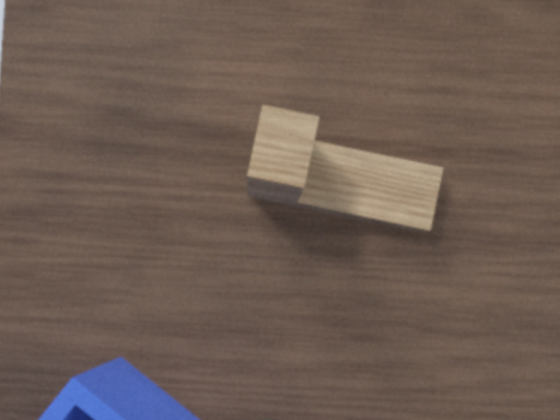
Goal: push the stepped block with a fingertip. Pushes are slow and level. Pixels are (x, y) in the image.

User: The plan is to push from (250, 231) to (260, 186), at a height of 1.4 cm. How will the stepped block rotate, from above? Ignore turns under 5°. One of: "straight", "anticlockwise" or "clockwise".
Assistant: clockwise
